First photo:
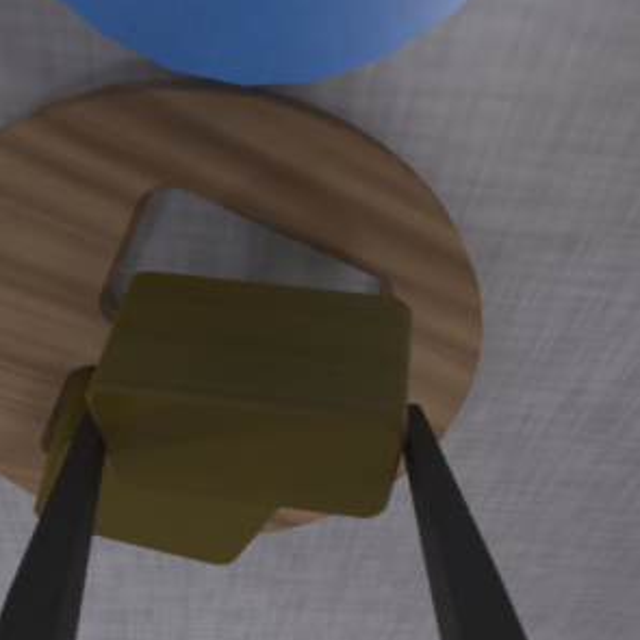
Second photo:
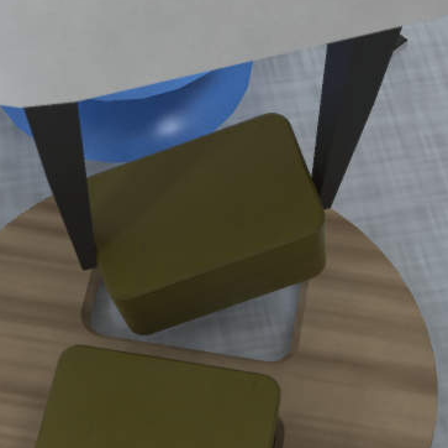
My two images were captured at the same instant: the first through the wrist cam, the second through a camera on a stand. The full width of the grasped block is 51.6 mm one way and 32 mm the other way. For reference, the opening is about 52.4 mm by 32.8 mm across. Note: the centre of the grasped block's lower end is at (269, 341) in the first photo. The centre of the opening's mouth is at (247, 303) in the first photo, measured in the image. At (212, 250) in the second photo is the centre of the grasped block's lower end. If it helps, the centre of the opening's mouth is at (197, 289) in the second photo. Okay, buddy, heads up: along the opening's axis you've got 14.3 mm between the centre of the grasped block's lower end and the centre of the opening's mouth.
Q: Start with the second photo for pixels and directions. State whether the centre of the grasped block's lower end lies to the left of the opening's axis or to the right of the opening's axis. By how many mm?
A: 3.6 mm right
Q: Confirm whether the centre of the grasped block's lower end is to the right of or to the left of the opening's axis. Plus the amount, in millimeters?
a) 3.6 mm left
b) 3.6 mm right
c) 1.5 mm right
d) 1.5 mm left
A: b
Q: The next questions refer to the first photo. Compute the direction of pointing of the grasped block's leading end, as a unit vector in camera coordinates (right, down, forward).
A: [0.15, -0.81, 0.56]
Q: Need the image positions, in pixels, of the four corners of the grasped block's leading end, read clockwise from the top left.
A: (131, 269), (411, 298), (387, 403), (156, 375)
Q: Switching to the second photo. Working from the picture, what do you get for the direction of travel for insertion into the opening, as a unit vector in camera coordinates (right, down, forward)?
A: [0.00, 0.45, 0.89]
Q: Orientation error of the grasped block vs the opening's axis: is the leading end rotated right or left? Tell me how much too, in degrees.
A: 7° right
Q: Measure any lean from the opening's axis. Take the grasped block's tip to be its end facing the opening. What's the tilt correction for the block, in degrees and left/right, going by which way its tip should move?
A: 7° left
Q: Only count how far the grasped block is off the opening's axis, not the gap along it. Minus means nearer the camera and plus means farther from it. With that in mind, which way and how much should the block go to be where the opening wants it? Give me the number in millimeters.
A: -2.6 mm
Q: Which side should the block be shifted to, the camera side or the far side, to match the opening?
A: The camera side, 2.6 mm.
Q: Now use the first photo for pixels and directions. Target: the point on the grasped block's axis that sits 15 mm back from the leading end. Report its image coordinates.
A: (257, 402)
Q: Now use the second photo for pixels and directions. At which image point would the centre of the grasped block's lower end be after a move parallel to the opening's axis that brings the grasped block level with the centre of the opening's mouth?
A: (211, 281)
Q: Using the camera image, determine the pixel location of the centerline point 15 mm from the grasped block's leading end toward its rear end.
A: (204, 225)
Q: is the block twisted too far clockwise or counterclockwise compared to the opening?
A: counterclockwise
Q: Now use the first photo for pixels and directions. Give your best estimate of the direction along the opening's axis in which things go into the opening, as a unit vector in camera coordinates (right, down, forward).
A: [-0.04, -0.73, 0.69]
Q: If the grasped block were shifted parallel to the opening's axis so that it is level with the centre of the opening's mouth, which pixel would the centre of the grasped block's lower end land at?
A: (267, 297)
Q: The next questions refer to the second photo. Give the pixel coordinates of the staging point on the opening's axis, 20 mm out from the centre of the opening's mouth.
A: (197, 245)
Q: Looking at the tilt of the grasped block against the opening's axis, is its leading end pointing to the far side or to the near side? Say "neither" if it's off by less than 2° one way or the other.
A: far side
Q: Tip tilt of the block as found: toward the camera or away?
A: As found, the tip is tilted 12° away from the camera.
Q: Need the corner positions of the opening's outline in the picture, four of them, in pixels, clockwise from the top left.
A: (111, 223), (305, 252), (288, 360), (84, 328)
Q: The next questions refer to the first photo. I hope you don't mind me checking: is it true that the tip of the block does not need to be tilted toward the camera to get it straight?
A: Yes
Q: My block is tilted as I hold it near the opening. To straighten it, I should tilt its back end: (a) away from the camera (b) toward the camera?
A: b
